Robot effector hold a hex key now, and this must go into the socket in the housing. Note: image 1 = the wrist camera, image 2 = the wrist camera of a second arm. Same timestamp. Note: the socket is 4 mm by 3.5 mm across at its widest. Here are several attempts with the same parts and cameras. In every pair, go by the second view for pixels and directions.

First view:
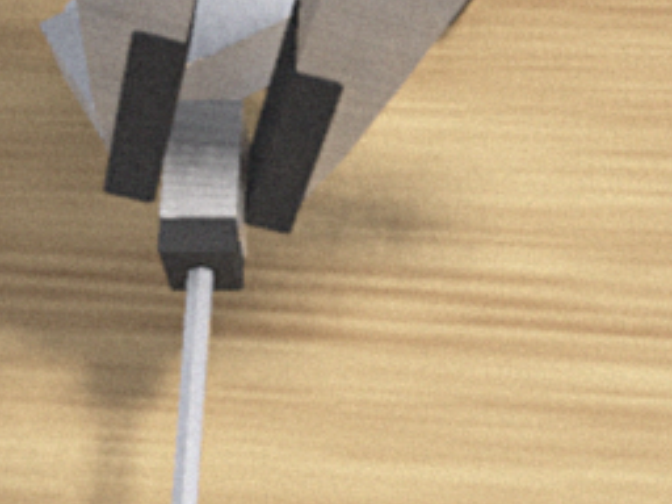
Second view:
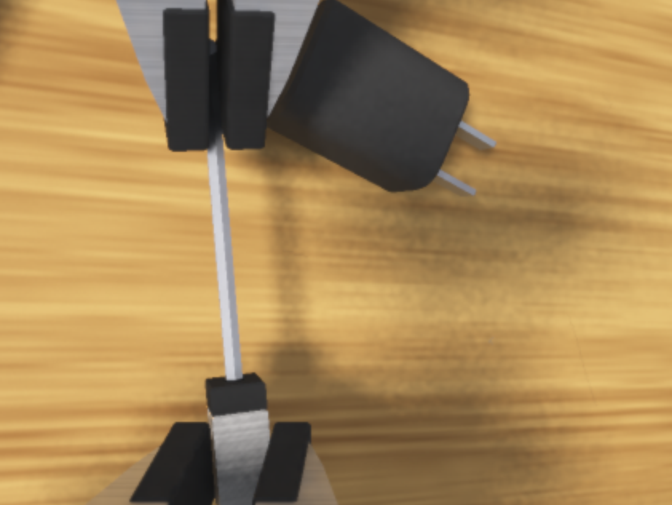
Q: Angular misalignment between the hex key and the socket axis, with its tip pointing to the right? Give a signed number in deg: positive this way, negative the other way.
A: 0
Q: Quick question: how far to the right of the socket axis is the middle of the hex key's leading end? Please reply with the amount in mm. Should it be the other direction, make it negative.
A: 0.0
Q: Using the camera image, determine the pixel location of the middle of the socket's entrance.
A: (234, 379)

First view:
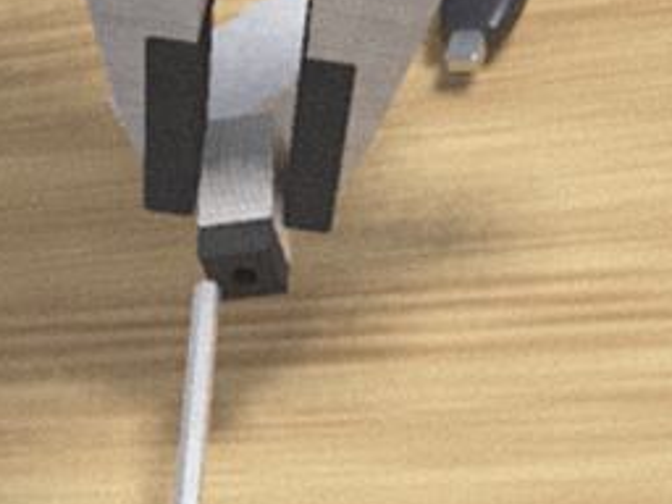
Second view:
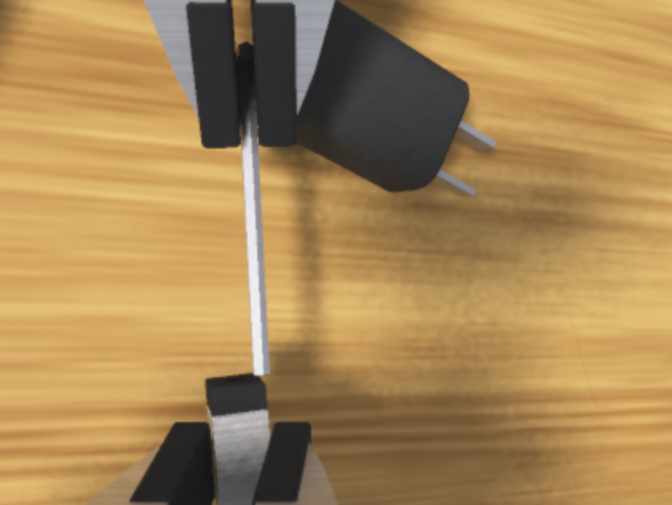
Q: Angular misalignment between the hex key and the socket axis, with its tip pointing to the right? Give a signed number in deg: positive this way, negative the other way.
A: -2
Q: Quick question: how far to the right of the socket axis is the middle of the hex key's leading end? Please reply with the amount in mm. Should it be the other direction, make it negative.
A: 4.9
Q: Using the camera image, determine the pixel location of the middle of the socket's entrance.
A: (234, 379)
